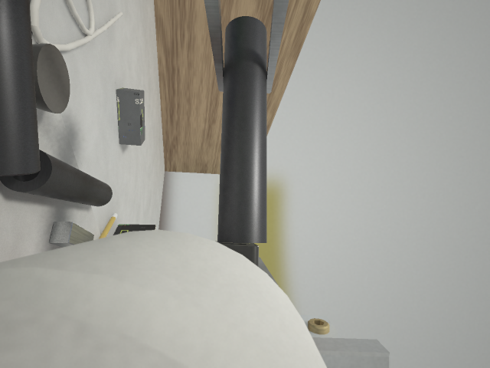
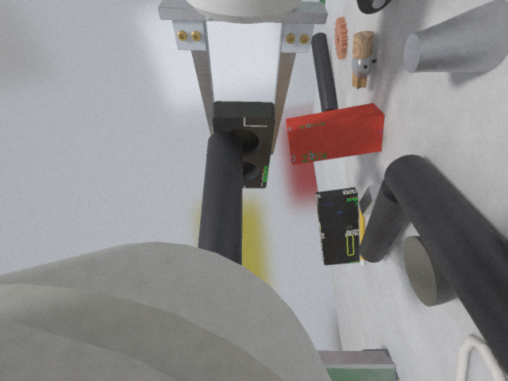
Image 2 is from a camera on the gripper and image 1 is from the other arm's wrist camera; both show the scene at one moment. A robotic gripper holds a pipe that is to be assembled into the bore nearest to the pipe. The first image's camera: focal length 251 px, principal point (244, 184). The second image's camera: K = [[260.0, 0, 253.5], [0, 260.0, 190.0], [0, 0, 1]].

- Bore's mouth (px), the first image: (219, 243)
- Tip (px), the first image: (242, 242)
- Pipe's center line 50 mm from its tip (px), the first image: (243, 155)
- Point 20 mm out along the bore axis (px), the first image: (220, 207)
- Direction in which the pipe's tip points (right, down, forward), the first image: [-0.02, 0.98, -0.20]
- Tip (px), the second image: (225, 143)
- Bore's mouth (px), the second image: (241, 143)
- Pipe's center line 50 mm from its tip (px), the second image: (222, 199)
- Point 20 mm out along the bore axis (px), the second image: (241, 164)
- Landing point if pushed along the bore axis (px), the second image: (225, 142)
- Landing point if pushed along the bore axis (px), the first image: (242, 244)
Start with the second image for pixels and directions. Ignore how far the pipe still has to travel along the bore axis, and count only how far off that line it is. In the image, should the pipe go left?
No
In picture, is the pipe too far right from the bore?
No
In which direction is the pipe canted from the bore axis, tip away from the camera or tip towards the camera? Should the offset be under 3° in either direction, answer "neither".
neither
